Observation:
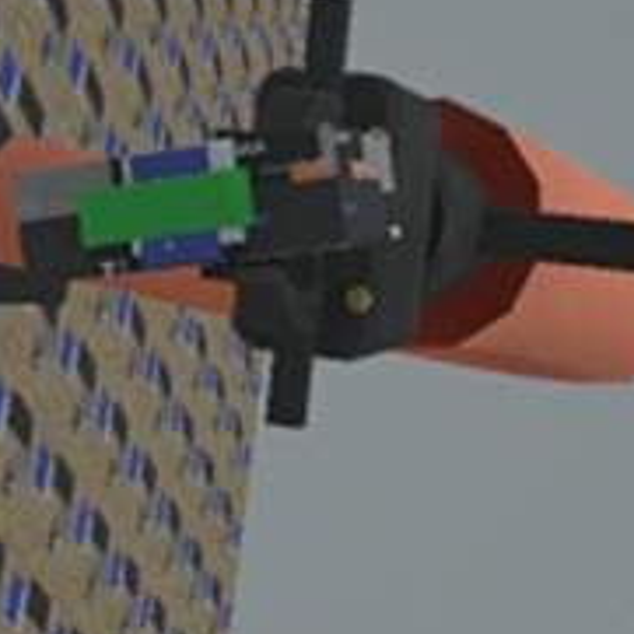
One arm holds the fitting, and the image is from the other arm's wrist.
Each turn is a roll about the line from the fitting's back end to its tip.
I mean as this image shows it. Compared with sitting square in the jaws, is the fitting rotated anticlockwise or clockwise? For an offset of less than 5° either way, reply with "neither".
Anticlockwise

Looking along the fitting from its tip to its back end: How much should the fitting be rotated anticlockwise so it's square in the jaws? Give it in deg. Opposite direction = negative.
-13

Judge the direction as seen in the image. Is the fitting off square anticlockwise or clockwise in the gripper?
Anticlockwise
